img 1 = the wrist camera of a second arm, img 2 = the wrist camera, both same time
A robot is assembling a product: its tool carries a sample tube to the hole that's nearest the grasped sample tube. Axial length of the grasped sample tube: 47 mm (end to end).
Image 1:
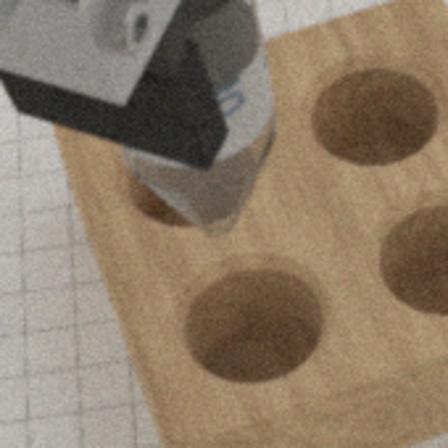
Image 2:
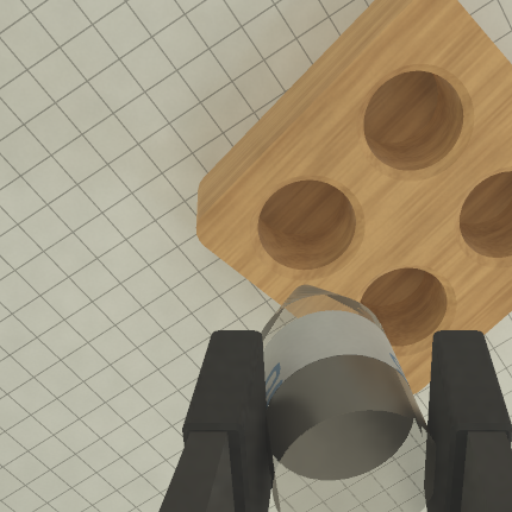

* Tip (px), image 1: (217, 222)
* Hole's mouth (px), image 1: (252, 318)
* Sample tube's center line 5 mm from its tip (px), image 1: (212, 199)
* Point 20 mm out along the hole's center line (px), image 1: (237, 239)
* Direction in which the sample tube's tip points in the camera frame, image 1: [0.08, 0.61, 0.78]
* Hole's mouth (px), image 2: (308, 229)
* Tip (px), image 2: (305, 297)
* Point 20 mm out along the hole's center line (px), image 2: (320, 272)
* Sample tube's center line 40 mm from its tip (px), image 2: (346, 440)
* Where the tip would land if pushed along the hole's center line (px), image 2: (289, 230)
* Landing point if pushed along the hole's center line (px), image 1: (241, 338)

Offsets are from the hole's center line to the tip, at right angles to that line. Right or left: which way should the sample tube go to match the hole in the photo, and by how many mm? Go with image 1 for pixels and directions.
Right, 2.3 mm

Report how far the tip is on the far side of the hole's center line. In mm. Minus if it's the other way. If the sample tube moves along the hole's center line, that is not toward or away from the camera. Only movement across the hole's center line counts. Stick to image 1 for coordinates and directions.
-3.3

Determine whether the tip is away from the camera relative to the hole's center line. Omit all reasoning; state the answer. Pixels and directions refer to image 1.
No

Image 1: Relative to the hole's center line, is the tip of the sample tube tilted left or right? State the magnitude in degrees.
Right, 1°

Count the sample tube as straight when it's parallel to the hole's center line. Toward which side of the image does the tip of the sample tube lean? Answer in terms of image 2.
Left

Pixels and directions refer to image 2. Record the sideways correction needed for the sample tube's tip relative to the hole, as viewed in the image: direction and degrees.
Right, 2°

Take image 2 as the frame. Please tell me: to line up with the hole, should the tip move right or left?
Right
